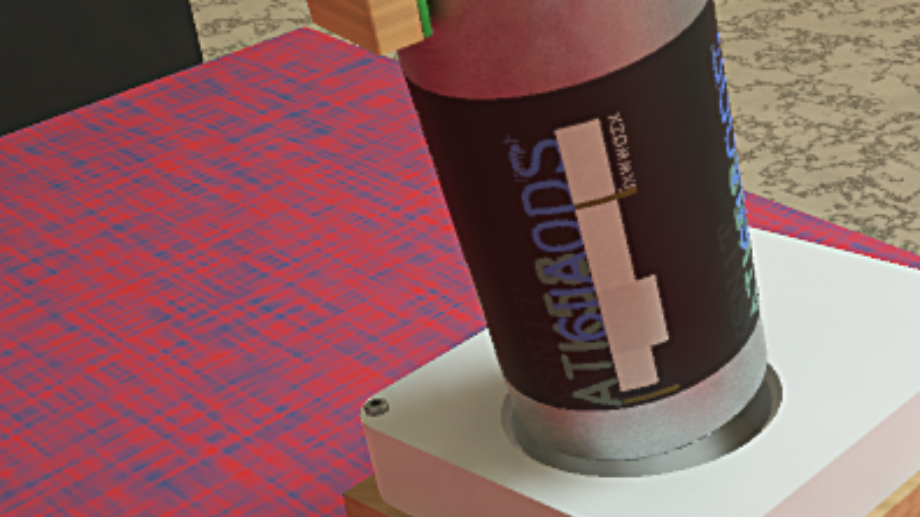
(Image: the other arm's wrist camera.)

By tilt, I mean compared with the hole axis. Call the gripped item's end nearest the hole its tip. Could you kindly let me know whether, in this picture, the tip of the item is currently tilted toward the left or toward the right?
The tip is tilted toward the right.
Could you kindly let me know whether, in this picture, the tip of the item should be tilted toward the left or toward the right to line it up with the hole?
The tip should be tilted toward the left.
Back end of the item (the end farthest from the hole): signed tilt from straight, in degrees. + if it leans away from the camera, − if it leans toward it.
-7°
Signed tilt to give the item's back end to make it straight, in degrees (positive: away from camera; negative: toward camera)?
+7°
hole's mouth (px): (640, 398)
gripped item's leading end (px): (640, 382)
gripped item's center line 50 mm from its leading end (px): (584, 151)
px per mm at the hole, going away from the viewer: 2.5
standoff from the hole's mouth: 4 mm
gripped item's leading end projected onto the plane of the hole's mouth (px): (642, 400)
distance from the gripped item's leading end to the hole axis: 1 mm
